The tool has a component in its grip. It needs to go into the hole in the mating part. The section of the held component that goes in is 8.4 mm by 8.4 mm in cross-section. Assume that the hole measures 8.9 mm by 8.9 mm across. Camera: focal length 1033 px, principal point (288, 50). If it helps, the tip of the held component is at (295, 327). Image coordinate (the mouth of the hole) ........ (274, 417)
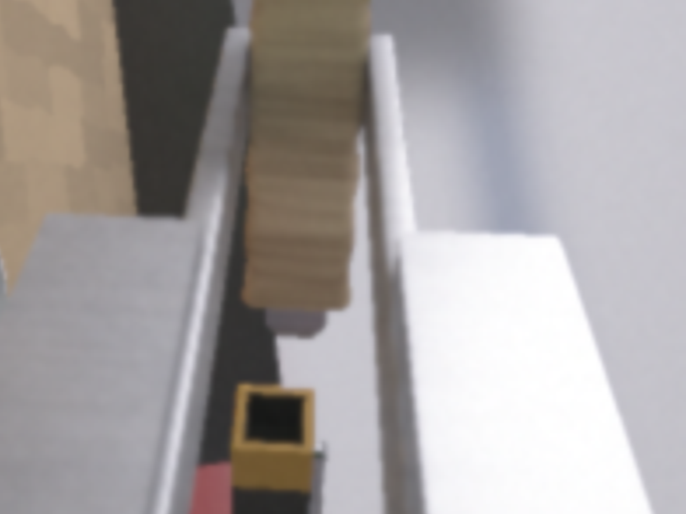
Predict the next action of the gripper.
Tilt the component's tail end 8° closer to the camera, pivoting on its leading end. Move the component 2.5 mm left and 1.0 mm closer to the camera. Then guide it straight in.

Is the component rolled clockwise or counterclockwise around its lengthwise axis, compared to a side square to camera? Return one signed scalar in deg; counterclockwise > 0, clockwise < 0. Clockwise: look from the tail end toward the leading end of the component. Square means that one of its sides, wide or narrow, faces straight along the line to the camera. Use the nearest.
0

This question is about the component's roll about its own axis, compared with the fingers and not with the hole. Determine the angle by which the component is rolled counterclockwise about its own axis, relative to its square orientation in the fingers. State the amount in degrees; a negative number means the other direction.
0
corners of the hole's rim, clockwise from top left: (247, 392), (304, 395), (302, 444), (243, 441)
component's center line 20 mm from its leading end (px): (301, 210)
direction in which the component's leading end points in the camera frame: [-0.03, 0.91, 0.42]
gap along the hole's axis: 19.0 mm
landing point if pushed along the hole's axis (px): (291, 413)
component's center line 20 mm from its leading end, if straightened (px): (301, 222)
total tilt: 8°
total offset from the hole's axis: 2.7 mm
